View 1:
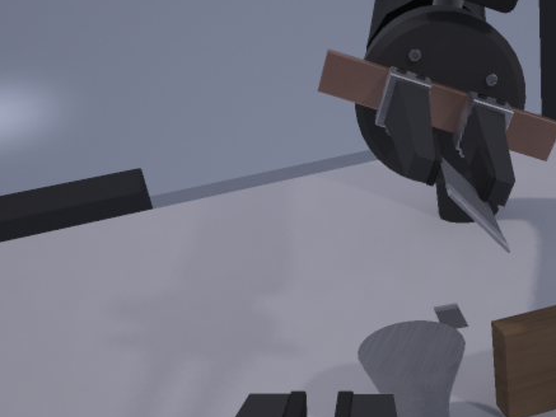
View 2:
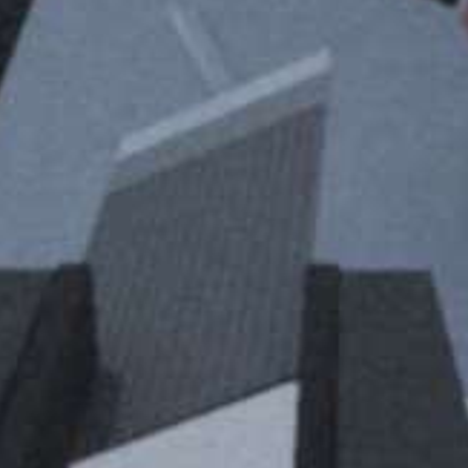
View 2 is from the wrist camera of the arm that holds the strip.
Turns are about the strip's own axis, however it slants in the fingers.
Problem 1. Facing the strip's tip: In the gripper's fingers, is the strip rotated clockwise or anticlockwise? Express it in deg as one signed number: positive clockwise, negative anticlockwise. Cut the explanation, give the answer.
27
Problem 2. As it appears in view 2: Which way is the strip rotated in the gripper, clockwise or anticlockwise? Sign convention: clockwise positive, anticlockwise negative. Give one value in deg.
-27
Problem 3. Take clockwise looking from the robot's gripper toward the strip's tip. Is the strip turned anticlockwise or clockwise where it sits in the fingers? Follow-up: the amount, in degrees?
Anticlockwise, 27 degrees
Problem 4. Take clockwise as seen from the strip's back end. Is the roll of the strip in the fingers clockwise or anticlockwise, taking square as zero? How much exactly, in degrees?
Anticlockwise, 27 degrees
